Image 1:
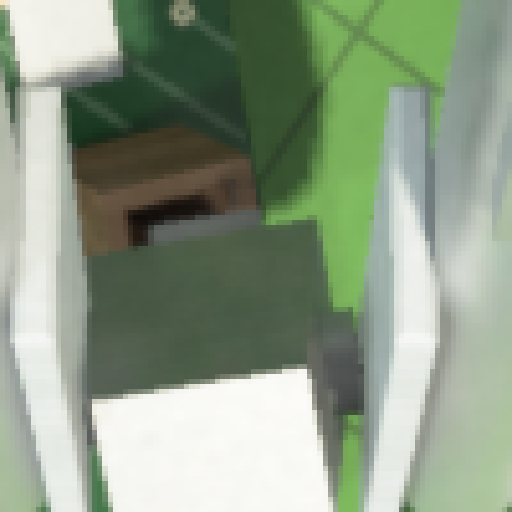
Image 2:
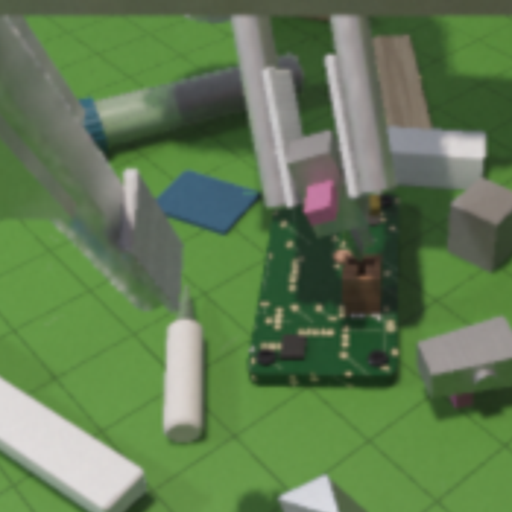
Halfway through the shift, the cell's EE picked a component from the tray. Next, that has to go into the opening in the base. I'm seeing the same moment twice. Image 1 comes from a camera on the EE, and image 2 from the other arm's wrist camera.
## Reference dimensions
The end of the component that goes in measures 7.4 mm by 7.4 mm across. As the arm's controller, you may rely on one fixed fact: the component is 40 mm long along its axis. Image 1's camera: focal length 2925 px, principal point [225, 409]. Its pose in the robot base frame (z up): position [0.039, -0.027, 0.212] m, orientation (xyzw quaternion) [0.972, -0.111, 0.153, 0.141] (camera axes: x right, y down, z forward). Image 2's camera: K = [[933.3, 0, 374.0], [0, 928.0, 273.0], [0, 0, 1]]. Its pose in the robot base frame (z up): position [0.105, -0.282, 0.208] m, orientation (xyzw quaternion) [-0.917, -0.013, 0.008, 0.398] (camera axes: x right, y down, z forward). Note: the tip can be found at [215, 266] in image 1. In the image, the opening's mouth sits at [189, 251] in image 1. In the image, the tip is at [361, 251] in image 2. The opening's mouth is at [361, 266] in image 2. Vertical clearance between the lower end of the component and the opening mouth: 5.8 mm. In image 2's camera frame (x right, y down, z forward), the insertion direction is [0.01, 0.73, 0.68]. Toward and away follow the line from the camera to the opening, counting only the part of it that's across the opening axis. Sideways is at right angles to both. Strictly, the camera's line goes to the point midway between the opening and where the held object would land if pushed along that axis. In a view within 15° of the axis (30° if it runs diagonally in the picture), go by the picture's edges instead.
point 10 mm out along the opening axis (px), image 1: [236, 279]
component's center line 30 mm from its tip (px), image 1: [214, 410]
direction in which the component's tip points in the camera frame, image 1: [0.00, -0.33, 0.95]
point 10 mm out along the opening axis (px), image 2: [361, 241]
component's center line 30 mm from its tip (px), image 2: [322, 174]
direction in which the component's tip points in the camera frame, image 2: [0.34, 0.68, 0.65]
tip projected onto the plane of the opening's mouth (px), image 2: [361, 266]
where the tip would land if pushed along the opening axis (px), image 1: [188, 250]
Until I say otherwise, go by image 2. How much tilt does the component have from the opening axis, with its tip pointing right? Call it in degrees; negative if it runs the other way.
20
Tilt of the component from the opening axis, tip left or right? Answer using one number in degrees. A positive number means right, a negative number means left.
20
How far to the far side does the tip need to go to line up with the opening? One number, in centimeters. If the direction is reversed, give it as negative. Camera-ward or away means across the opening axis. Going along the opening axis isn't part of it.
0.00
